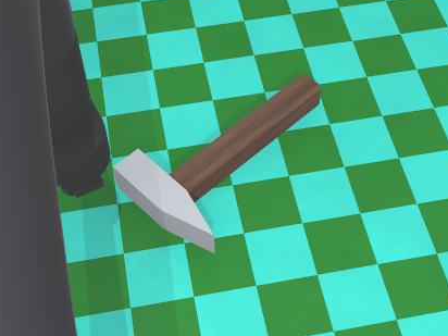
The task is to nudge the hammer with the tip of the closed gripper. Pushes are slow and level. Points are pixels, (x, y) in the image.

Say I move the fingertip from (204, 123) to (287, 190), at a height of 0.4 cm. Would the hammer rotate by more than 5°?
Yes.
